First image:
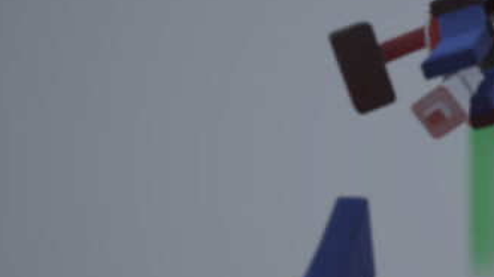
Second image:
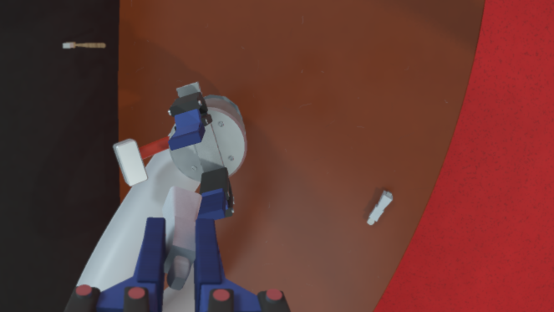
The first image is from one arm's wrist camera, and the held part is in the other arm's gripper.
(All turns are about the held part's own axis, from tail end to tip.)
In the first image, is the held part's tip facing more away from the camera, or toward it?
toward
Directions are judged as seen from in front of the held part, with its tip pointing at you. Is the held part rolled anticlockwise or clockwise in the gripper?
anticlockwise
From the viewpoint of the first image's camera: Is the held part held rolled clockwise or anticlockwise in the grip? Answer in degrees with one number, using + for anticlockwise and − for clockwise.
19
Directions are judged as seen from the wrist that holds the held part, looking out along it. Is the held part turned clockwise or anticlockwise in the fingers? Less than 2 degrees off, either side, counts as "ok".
clockwise
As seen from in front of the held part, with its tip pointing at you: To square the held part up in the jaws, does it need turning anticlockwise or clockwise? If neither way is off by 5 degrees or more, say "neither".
clockwise
